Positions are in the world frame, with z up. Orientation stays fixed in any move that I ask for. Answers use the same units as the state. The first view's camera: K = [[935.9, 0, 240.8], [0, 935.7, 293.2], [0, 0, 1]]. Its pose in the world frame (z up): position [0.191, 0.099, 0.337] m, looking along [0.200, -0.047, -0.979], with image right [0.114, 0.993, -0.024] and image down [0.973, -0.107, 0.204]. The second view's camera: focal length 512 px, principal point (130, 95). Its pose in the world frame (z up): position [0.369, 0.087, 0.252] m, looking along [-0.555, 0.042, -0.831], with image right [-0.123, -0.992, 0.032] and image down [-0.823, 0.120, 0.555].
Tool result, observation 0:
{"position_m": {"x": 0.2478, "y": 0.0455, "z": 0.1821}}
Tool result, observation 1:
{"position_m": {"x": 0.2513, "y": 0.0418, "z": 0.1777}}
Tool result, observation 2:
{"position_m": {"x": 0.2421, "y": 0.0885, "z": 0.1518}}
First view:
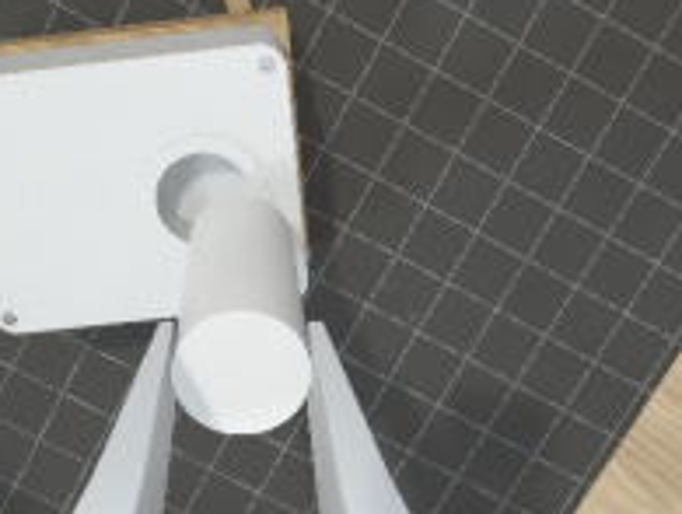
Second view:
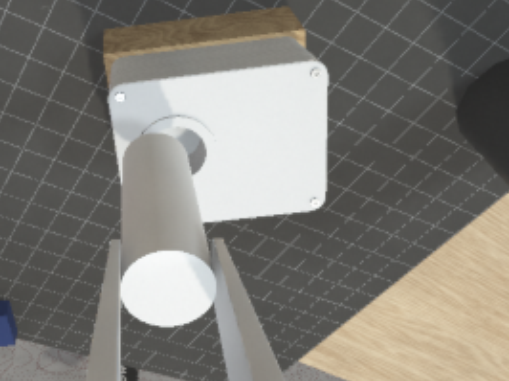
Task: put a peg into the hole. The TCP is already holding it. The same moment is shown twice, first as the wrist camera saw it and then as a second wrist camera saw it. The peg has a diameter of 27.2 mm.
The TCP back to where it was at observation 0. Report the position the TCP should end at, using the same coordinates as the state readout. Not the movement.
{"x": 0.2478, "y": 0.0455, "z": 0.1821}
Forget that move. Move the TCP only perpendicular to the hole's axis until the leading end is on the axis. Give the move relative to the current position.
{"x": -0.0072, "y": -0.0097, "z": 0.0015}
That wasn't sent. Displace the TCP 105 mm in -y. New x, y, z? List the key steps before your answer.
Now at {"x": 0.2421, "y": 0.0885, "z": 0.1518}
Move by {"x": 0.0000, "y": -0.1050, "z": 0.0000}
x: 0.2421 + 0.0000 = 0.2421
y: 0.0885 - 0.1050 = -0.0165
z: 0.1518 + 0.0000 = 0.1518
Answer: {"x": 0.2421, "y": -0.0165, "z": 0.1518}
